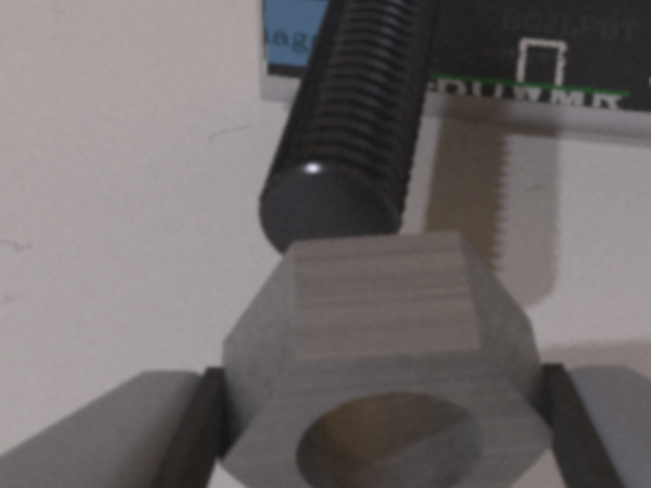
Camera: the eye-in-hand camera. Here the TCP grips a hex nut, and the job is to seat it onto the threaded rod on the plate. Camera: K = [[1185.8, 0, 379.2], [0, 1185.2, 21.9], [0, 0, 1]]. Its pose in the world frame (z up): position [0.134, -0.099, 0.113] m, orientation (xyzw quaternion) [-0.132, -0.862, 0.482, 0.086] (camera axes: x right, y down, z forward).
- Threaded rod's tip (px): (327, 224)
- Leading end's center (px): (377, 328)
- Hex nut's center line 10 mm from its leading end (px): (386, 416)
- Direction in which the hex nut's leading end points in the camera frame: [-0.08, -0.58, 0.81]
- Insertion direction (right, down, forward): [0.14, -0.51, 0.85]
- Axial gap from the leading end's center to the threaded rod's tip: 14 mm
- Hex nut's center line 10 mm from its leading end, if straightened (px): (361, 411)
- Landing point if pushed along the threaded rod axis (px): (396, 228)

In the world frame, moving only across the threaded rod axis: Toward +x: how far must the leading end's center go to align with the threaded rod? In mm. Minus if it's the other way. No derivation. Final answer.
7

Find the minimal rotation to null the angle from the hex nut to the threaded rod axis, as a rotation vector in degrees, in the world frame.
[4, -2, -13]

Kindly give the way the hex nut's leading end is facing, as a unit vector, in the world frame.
[-0.23, -0.97, 0.07]

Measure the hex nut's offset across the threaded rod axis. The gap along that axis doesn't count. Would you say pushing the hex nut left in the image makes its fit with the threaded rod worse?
No

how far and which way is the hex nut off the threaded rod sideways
7 mm right

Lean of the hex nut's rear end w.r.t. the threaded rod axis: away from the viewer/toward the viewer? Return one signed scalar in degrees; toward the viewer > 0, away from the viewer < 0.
-2

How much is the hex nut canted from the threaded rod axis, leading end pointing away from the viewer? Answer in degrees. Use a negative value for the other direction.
-2

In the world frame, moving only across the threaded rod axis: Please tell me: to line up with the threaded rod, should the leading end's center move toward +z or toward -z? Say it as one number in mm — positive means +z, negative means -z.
0

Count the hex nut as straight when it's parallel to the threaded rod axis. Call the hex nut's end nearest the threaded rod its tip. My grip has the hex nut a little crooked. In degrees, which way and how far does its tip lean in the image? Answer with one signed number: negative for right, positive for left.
13°

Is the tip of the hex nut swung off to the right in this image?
No.

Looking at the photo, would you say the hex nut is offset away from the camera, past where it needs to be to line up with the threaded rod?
No
